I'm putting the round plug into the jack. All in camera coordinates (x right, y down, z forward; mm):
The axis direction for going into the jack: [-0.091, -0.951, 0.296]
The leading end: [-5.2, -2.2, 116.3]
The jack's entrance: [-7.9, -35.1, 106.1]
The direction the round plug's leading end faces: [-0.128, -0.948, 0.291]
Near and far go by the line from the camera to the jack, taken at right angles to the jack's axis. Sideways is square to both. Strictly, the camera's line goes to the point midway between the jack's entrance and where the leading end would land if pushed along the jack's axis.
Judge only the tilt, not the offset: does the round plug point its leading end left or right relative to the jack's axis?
Left

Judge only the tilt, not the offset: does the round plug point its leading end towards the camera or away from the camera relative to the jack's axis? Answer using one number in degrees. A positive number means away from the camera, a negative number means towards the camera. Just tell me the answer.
0

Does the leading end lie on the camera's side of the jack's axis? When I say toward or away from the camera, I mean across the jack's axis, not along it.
No

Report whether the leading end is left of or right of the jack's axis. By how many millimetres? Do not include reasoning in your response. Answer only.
0.6 mm right
